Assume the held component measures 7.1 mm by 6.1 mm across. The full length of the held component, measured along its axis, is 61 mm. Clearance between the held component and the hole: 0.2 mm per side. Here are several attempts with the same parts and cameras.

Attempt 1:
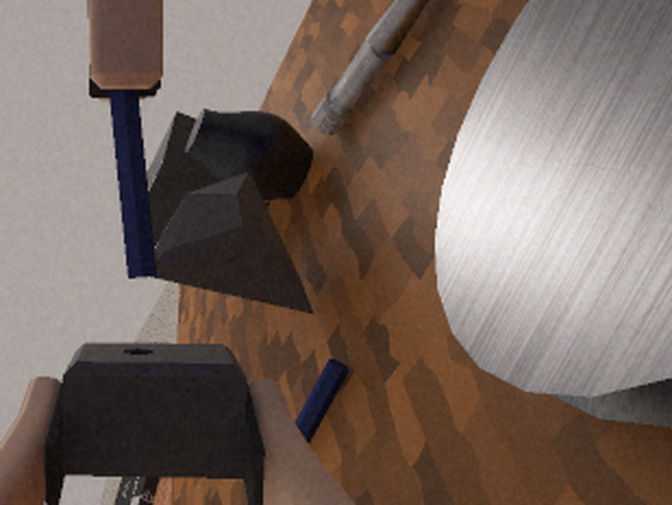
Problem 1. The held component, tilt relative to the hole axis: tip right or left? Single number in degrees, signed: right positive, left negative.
6

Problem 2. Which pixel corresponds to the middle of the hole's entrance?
(138, 351)

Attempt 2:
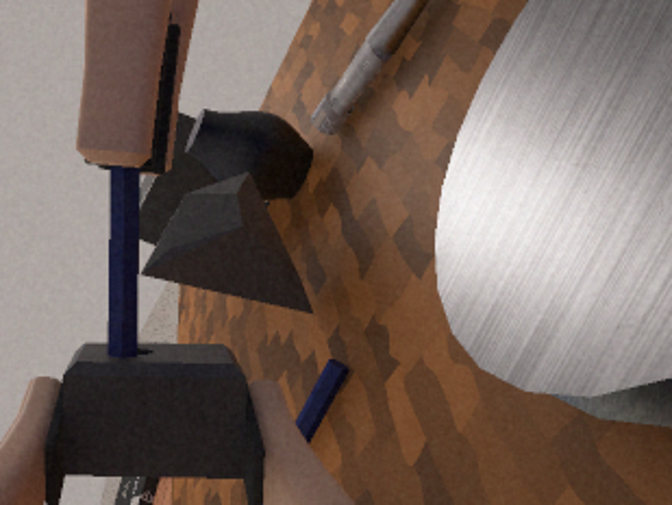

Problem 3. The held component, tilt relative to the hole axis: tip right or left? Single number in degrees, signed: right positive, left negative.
-1

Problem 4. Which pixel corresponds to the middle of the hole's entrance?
(138, 351)
